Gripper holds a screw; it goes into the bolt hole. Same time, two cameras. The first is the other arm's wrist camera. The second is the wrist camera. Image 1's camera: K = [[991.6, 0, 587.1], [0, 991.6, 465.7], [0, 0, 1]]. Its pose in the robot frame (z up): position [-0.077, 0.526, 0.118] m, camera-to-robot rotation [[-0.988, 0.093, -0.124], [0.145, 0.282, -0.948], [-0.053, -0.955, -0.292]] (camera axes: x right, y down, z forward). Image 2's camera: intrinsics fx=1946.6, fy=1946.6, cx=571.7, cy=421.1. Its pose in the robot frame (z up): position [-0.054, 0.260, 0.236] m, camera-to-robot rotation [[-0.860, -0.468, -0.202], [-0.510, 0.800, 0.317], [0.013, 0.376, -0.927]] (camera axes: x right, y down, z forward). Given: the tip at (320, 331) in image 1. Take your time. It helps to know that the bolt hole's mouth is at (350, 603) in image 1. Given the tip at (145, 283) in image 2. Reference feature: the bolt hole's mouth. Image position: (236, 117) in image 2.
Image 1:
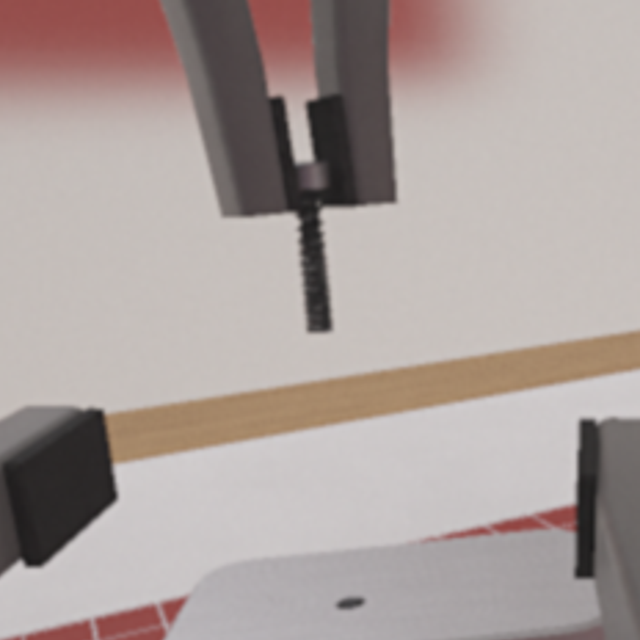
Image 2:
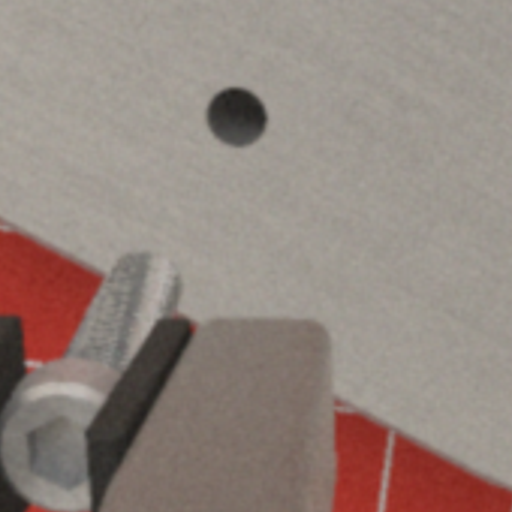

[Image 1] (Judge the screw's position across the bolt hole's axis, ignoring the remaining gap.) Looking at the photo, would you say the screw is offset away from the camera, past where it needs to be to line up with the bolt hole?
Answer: Yes
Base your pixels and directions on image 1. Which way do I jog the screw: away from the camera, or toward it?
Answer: toward
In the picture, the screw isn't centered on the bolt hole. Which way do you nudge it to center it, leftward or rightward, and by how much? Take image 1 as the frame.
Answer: Leftward, 1.2 mm
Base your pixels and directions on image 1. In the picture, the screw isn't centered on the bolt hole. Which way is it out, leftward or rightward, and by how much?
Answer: Rightward, 1.2 mm
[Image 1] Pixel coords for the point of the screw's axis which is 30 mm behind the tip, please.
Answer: (305, 178)
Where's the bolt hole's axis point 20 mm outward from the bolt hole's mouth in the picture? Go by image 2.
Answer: (207, 164)
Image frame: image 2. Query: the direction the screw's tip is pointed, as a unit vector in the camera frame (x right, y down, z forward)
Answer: [-0.05, -0.39, 0.92]
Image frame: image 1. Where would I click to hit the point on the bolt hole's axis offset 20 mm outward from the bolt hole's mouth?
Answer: (339, 517)
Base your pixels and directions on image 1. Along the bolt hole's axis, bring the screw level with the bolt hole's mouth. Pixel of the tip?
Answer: (355, 600)
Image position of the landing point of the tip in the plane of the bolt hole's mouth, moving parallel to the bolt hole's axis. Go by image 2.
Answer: (251, 111)
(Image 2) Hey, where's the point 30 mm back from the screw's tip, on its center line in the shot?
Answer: (74, 433)
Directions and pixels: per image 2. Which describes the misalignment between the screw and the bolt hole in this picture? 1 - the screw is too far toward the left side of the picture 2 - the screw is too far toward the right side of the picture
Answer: 2
